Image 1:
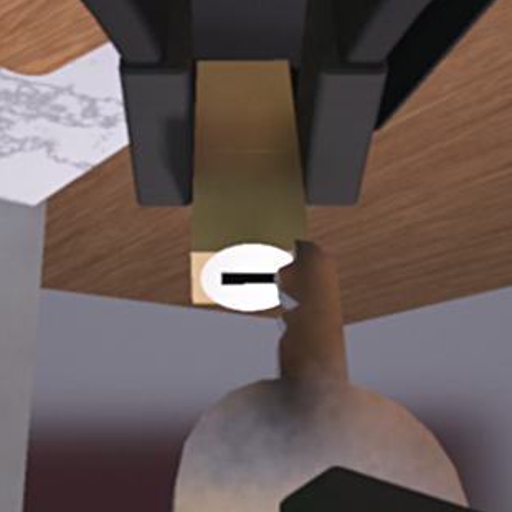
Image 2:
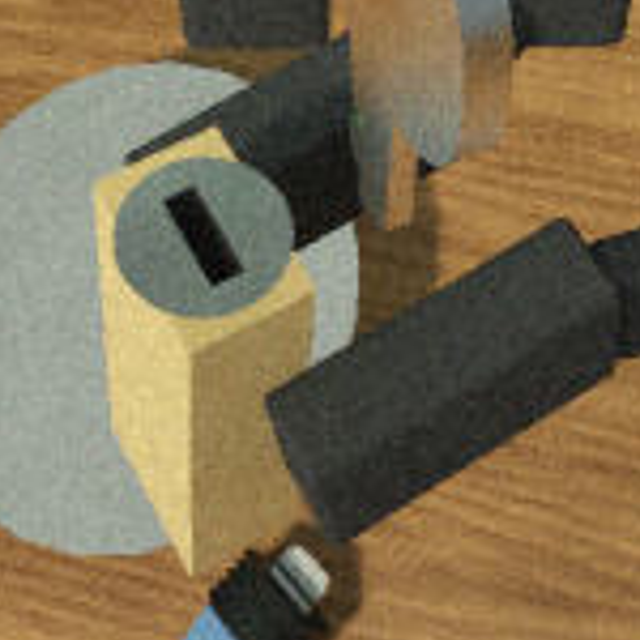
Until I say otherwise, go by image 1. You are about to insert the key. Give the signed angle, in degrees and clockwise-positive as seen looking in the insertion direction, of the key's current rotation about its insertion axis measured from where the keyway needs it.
+8°

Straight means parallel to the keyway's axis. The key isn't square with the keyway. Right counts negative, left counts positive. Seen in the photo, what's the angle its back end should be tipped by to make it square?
-2°

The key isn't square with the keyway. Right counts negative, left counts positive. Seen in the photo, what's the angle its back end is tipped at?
2°

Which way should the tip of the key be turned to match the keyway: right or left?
Left

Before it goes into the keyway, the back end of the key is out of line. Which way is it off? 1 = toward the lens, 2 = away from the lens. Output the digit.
2

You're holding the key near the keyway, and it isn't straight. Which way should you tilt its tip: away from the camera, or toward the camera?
away

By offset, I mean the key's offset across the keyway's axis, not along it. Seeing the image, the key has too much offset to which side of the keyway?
The right

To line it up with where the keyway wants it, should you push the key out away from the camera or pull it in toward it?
Push out
